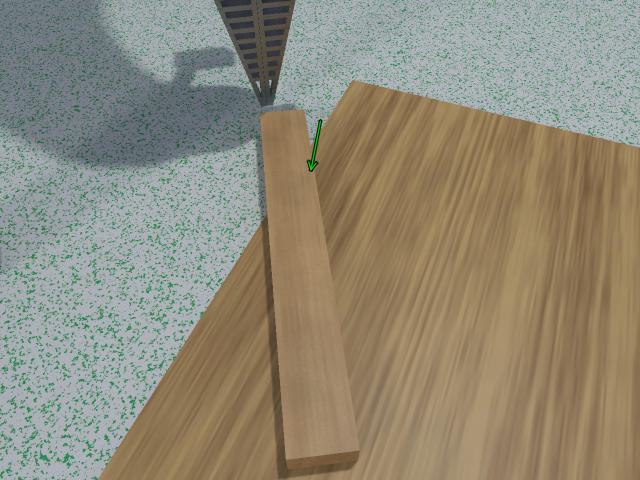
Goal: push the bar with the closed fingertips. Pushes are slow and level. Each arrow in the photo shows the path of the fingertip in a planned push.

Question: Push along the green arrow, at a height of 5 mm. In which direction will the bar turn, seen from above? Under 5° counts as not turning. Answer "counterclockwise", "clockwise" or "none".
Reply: none
